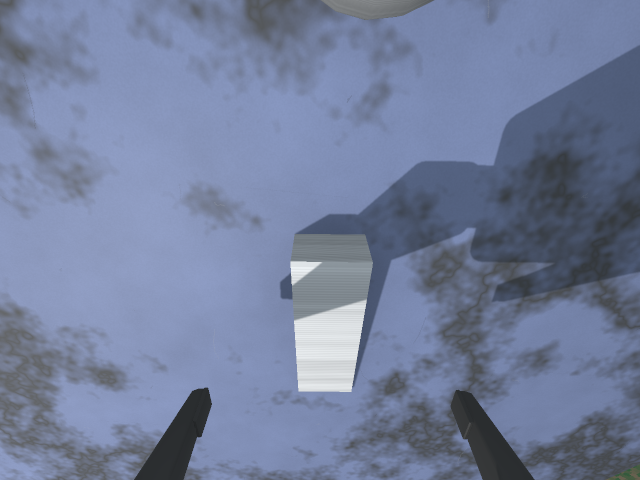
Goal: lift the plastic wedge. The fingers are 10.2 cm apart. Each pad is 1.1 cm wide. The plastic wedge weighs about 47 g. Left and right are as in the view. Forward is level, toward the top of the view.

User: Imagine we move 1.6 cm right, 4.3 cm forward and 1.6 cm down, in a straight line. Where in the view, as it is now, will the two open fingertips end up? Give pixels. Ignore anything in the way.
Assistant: (245, 288) and (499, 291)

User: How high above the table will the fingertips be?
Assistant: 3.2 cm

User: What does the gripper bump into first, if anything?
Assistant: Nothing

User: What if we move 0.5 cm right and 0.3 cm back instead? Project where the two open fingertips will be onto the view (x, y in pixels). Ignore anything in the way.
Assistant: (223, 399) and (462, 401)

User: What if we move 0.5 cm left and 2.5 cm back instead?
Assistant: (209, 430) and (431, 432)

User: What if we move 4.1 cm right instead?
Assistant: (307, 395) and (549, 397)

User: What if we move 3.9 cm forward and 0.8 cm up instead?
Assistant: (184, 342) and (483, 345)
